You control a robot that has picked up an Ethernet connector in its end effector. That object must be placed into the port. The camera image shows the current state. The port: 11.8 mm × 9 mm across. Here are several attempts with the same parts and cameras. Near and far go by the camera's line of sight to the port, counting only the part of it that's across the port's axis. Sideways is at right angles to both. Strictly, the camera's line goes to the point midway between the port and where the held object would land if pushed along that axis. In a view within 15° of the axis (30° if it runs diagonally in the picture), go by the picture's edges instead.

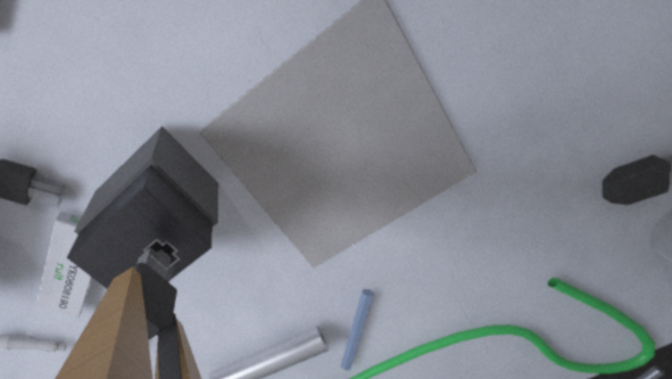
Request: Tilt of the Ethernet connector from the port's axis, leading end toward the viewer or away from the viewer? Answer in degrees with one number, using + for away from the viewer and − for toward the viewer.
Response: 3

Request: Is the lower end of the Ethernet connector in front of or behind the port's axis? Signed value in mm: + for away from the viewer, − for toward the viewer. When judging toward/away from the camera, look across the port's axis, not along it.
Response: -3.1

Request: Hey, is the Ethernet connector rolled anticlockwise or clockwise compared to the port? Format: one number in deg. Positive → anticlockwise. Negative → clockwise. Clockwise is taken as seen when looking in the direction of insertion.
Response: 2
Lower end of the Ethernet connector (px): (156, 262)

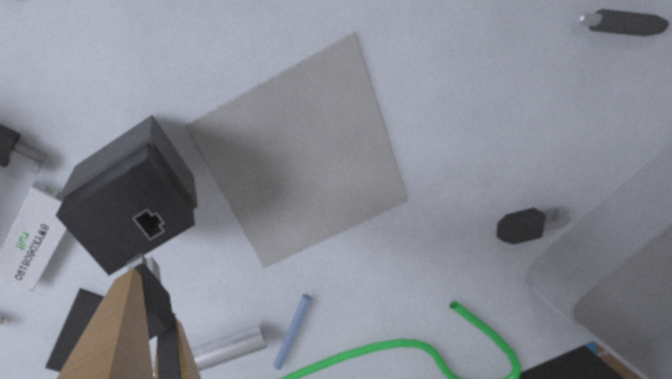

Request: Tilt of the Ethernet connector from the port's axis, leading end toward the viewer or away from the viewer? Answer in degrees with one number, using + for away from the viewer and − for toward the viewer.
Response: 5

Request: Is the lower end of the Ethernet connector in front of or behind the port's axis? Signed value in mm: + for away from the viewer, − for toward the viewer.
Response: 3.8

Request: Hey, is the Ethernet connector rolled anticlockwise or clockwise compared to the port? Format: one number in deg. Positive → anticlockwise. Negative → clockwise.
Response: 0
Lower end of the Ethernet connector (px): (143, 268)

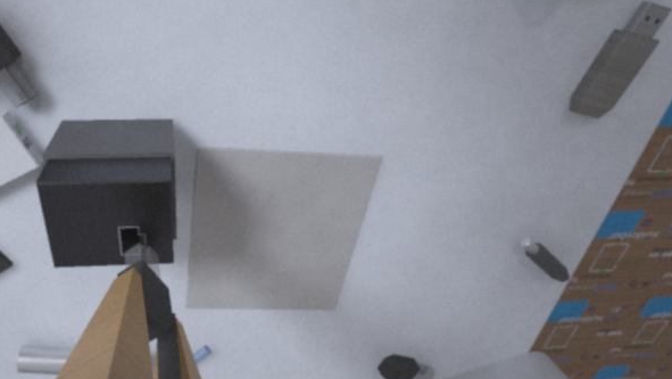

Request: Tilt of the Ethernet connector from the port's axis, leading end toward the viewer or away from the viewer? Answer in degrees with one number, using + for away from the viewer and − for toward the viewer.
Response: 0

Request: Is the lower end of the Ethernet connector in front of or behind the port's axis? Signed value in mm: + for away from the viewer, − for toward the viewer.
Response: 2.6

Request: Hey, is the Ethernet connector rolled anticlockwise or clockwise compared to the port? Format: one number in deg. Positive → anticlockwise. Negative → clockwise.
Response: 32
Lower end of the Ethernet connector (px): (141, 257)

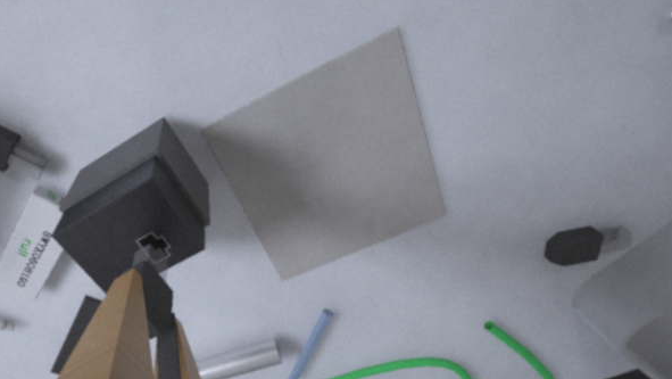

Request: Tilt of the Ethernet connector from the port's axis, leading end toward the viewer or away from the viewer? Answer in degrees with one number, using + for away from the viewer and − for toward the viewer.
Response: 0

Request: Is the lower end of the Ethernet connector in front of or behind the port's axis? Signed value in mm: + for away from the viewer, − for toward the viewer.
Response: 0.0

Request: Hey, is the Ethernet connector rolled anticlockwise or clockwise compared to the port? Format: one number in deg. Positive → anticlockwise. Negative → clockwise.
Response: 0
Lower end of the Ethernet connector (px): (151, 258)

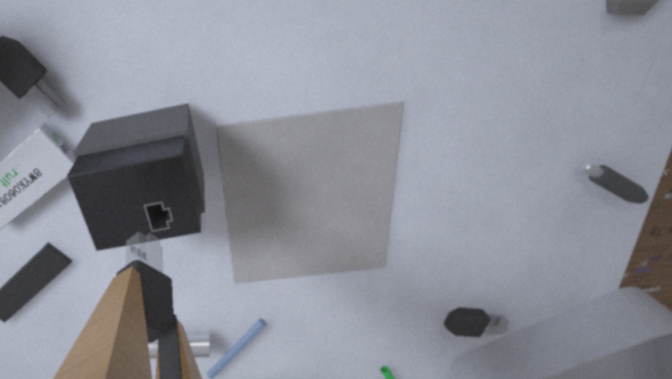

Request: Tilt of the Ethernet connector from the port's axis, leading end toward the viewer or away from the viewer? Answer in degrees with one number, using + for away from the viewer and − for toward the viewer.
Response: -15

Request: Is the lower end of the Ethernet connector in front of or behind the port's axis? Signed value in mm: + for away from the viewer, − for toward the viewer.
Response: -3.0

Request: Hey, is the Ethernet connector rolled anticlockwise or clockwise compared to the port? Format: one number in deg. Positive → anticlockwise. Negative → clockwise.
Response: 32
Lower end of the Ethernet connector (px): (144, 243)

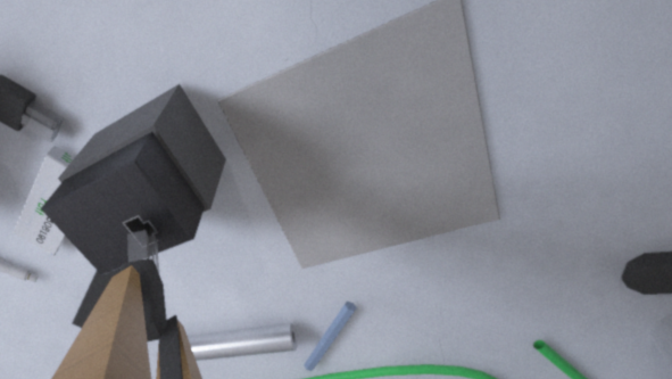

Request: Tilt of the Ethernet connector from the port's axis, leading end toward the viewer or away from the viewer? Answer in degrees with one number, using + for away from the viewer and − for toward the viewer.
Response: -2

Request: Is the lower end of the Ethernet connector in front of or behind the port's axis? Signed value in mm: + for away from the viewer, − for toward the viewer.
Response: 0.1

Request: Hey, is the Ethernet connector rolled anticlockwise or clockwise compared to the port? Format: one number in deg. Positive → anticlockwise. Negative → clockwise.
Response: -23
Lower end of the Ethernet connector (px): (140, 242)

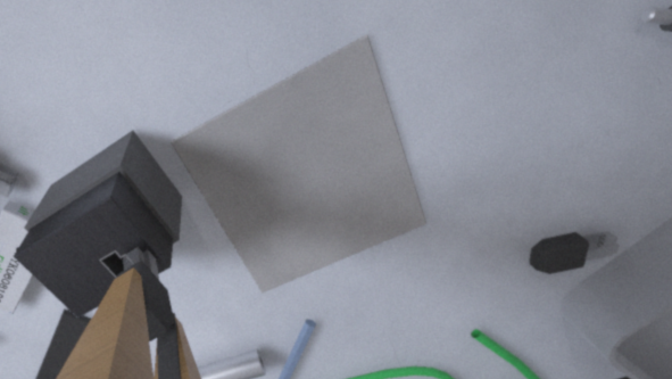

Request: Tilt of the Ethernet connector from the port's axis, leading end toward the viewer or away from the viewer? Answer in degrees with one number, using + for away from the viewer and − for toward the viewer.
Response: 5

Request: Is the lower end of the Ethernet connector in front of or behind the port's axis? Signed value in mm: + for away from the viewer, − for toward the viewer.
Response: -5.2

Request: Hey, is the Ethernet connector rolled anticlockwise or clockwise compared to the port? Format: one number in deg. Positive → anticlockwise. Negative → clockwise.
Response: -1
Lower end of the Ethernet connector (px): (139, 262)

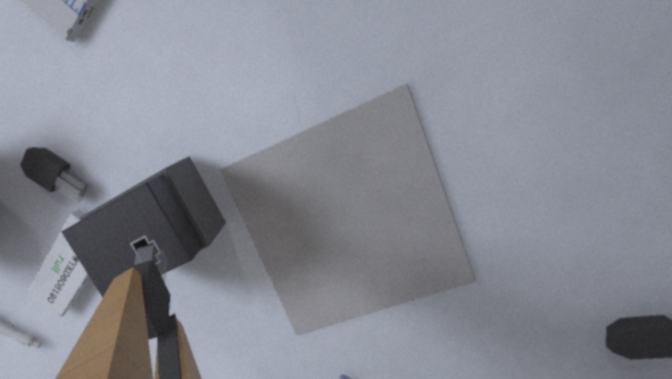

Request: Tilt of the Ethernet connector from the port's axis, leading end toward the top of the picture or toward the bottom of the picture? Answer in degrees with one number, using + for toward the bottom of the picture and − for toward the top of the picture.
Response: -14

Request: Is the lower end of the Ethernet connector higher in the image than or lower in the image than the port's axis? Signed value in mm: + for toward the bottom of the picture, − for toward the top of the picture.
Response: -4.4

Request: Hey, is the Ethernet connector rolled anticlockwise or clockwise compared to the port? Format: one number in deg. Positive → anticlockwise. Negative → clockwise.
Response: -12
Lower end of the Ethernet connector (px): (151, 258)
